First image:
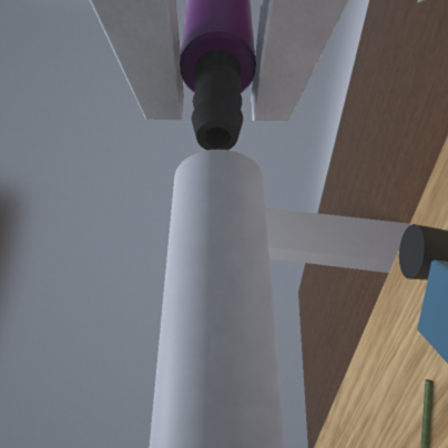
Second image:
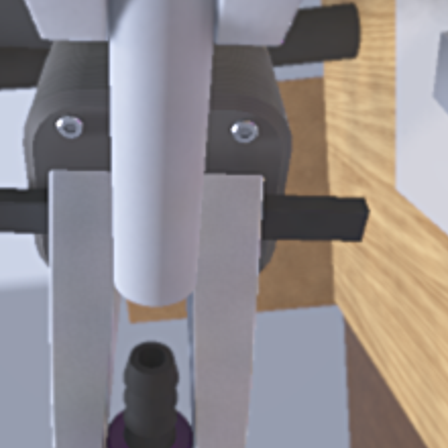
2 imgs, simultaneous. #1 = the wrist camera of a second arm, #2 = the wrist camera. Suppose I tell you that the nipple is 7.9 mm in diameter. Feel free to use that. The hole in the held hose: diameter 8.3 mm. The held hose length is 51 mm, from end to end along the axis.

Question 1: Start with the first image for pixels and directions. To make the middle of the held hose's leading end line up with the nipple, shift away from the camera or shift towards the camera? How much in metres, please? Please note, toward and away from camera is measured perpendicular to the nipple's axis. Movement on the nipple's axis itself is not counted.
0.0033 m away

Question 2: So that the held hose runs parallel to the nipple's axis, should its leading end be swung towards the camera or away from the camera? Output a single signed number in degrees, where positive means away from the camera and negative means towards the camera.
0
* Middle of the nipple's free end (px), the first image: (217, 137)
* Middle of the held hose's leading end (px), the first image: (218, 179)
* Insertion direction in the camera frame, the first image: [0.00, -0.83, 0.56]
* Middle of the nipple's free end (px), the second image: (151, 357)
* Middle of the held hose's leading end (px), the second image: (155, 280)
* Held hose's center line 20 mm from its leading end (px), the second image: (158, 143)
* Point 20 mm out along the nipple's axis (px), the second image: (154, 237)
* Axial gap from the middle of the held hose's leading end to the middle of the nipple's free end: 0.0107 m
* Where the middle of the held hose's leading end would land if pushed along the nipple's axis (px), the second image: (153, 339)
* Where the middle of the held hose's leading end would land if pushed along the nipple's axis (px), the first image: (219, 119)
